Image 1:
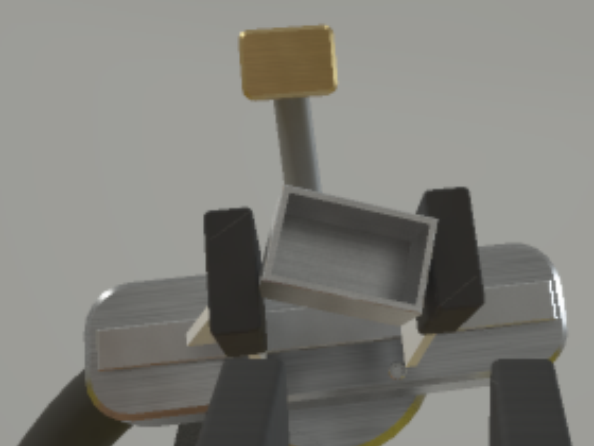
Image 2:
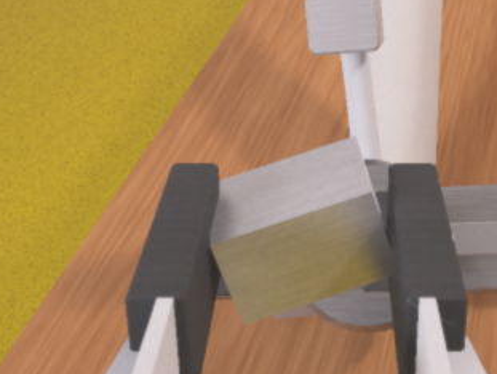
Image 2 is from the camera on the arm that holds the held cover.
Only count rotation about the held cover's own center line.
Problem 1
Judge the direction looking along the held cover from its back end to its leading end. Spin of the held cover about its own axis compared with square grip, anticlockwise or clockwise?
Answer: anticlockwise
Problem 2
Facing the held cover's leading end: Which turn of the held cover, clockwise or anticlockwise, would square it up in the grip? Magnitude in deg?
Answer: anticlockwise, 17°
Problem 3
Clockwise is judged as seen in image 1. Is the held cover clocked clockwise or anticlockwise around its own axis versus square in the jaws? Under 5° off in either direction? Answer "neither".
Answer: clockwise
